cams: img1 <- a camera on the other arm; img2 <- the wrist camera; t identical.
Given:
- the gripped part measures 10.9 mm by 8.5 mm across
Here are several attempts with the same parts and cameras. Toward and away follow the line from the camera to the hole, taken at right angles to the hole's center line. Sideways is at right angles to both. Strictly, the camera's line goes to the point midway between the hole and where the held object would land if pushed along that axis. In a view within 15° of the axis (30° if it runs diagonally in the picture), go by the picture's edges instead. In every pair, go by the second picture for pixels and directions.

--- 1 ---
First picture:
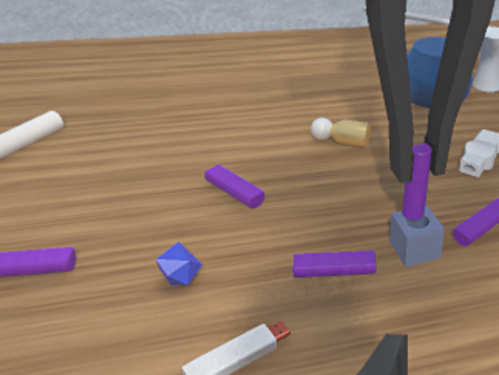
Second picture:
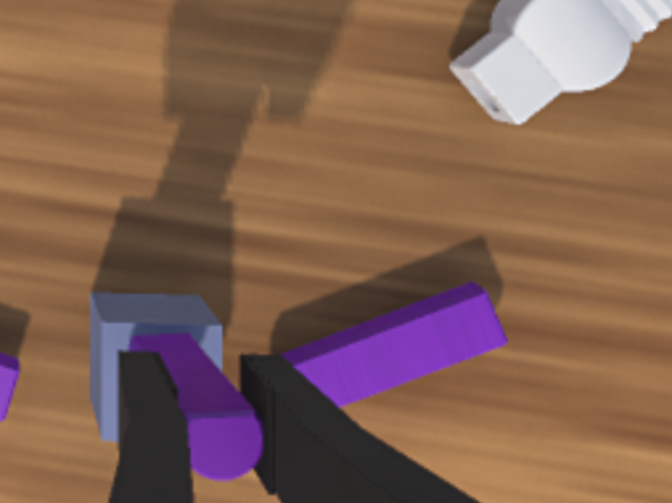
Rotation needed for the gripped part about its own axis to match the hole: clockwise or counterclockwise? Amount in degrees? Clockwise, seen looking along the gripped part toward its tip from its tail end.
clockwise, 4°

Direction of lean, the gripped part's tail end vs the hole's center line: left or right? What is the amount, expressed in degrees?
right, 3°

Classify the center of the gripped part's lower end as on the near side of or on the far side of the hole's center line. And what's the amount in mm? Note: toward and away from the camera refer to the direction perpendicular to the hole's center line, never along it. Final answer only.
near side, 5 mm

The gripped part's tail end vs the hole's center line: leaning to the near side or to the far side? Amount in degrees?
0°

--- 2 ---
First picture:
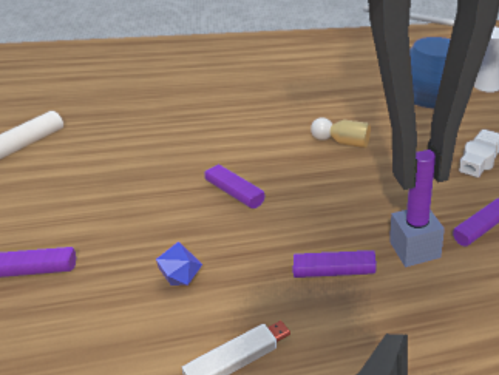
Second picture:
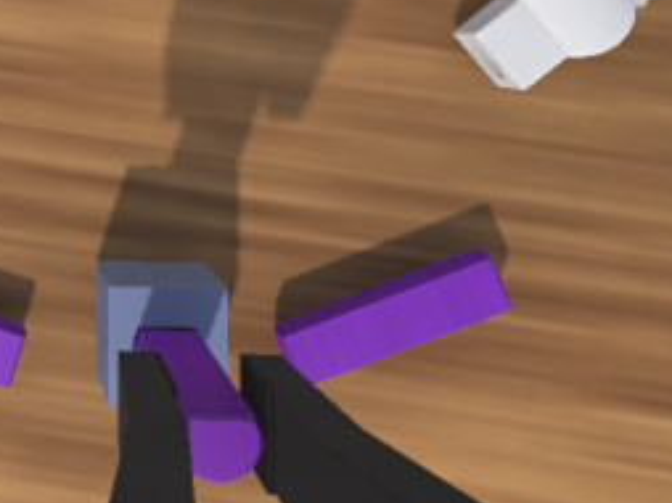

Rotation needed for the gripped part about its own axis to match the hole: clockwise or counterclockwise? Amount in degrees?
0°

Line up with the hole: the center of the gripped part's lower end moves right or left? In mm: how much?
0 mm

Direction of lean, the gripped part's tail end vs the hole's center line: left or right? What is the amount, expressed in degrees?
0°

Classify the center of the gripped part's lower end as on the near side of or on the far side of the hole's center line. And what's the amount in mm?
0 mm

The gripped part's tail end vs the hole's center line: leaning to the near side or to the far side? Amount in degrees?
0°

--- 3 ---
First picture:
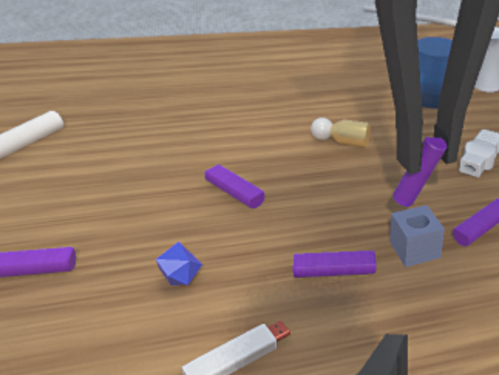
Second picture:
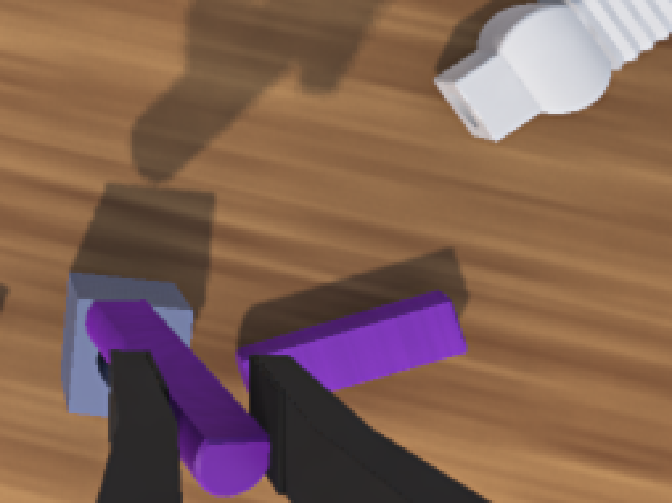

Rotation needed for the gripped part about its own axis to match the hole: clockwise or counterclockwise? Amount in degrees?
0°

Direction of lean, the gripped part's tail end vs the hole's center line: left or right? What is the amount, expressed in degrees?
right, 10°

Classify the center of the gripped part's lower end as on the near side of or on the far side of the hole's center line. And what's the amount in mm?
near side, 10 mm

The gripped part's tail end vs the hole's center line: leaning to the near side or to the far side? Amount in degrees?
far side, 19°

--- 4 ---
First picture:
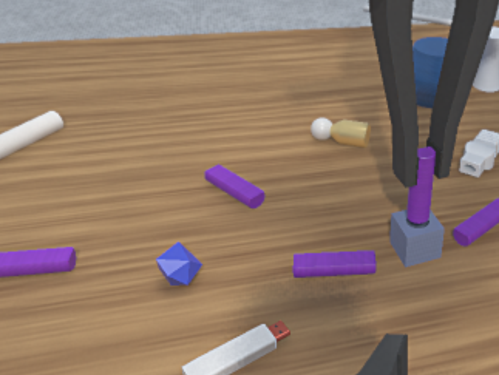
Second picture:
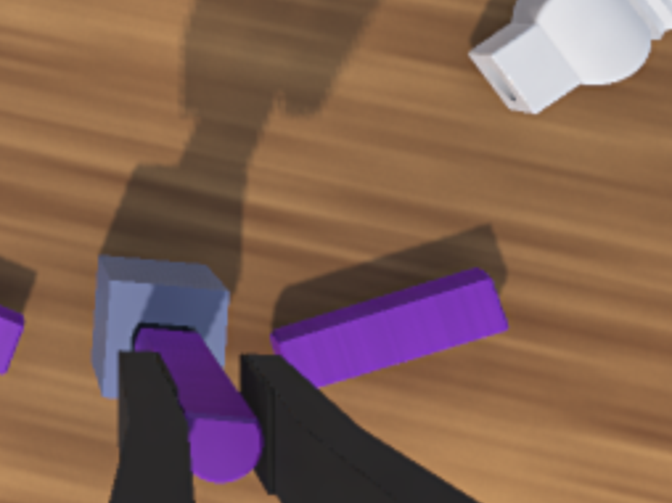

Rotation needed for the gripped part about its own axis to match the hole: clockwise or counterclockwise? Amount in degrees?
0°

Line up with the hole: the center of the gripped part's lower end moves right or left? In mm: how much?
0 mm

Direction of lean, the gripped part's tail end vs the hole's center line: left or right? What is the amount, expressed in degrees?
0°

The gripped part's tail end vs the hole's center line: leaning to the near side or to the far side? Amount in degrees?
0°
